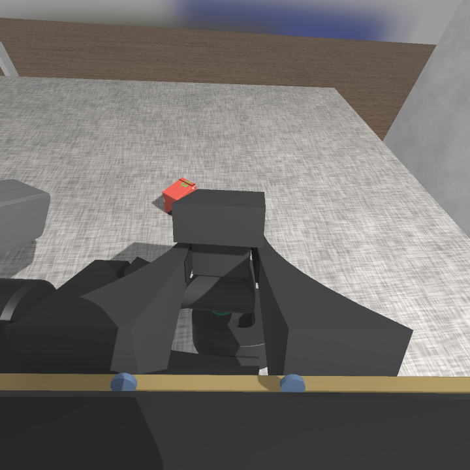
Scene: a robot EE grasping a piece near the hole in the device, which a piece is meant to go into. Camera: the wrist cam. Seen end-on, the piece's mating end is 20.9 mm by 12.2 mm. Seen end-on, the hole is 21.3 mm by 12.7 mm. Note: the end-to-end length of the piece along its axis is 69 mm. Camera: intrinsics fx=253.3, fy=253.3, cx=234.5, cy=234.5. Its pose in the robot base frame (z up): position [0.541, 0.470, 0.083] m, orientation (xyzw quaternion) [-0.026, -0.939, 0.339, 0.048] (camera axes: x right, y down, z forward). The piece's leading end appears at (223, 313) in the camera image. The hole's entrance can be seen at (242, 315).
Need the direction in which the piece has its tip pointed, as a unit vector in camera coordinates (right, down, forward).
[-0.03, 0.95, 0.31]
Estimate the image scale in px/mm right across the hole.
1.7
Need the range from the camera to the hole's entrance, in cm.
15.7 cm
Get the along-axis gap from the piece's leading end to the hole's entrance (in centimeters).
0.09 cm
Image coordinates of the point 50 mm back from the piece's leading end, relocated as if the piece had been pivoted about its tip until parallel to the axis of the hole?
(223, 232)
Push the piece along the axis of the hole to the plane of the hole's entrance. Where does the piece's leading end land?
(223, 315)
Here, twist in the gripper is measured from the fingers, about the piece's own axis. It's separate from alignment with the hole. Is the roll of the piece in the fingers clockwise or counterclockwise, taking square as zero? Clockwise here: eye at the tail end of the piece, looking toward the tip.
Clockwise
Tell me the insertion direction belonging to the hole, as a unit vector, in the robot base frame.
[0.00, 0.53, -0.85]
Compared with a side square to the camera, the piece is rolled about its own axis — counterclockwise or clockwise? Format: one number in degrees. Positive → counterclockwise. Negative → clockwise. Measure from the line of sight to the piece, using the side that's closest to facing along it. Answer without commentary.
-7.4
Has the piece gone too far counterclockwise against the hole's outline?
No
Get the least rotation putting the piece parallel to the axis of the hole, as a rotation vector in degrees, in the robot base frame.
[0, 1, 0]
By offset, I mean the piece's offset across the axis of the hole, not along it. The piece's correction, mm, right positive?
11.4 mm
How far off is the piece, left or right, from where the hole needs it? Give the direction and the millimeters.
11.4 mm left
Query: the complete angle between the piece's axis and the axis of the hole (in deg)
0.8 degrees
